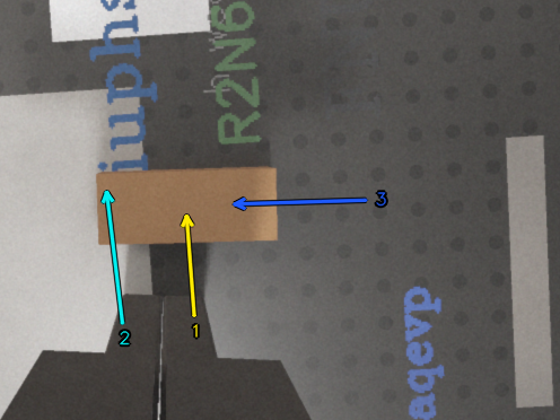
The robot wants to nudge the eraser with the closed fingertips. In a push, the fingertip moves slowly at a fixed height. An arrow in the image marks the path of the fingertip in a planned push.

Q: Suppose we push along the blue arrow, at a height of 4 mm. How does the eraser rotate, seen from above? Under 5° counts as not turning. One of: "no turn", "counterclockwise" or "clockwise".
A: no turn

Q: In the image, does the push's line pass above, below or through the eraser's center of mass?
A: Through it

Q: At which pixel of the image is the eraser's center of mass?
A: (185, 204)

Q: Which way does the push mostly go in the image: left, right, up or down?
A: left
